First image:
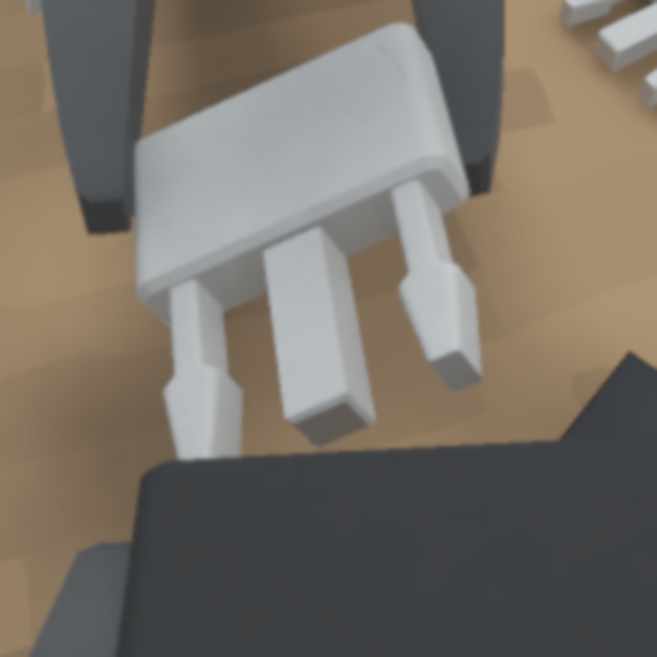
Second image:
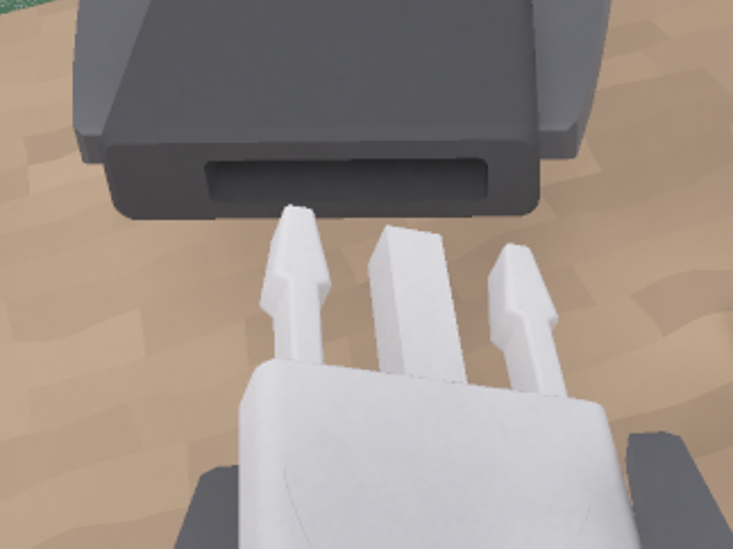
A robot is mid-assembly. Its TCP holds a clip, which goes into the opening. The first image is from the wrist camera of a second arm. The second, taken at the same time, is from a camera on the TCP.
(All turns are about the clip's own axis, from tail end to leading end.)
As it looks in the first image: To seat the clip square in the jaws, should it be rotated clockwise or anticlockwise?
Clockwise
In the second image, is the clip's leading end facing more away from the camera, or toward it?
Away
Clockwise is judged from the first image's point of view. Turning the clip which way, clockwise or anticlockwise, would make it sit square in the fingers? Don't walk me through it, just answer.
Clockwise
